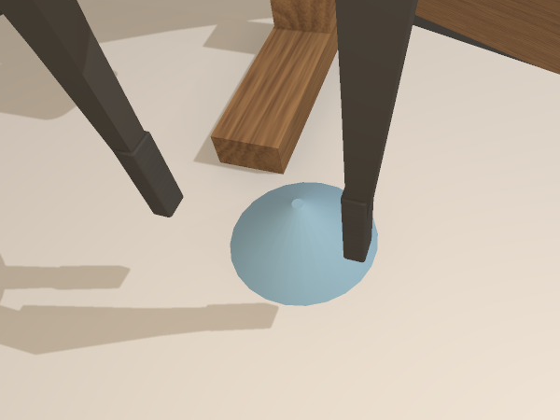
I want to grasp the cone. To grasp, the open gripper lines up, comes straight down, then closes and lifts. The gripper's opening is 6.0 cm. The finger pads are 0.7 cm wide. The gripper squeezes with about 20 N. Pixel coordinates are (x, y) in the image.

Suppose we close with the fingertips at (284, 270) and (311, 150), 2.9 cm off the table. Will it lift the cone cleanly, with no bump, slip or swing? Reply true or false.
false
